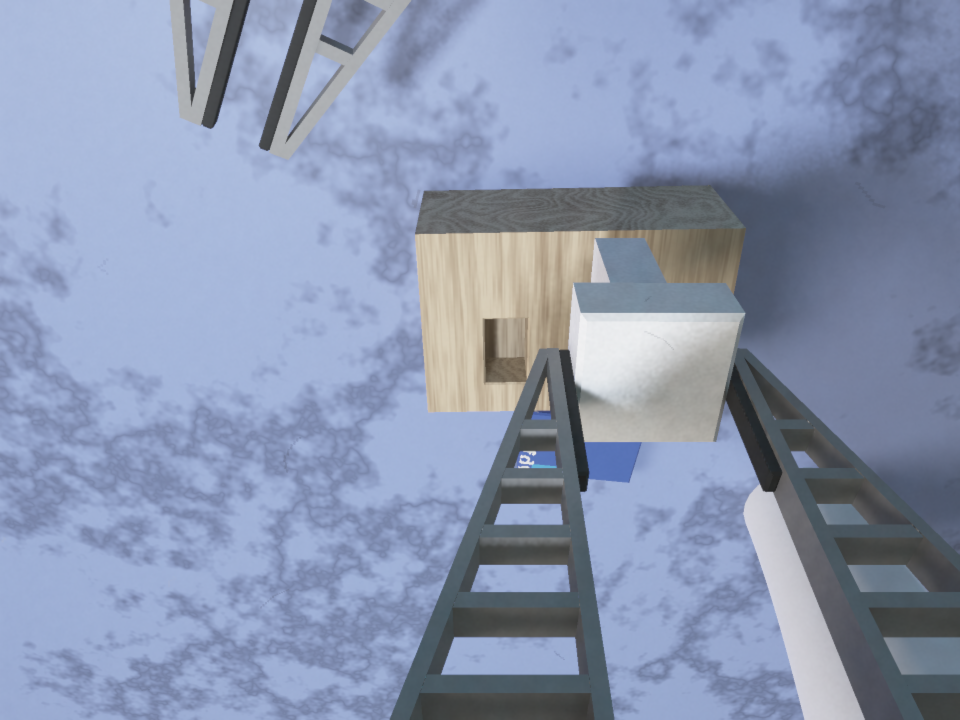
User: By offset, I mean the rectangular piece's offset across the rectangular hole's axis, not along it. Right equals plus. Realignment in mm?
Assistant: -27 mm
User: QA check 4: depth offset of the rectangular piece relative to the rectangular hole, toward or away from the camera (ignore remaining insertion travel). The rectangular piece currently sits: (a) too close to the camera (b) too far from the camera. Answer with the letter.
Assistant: a
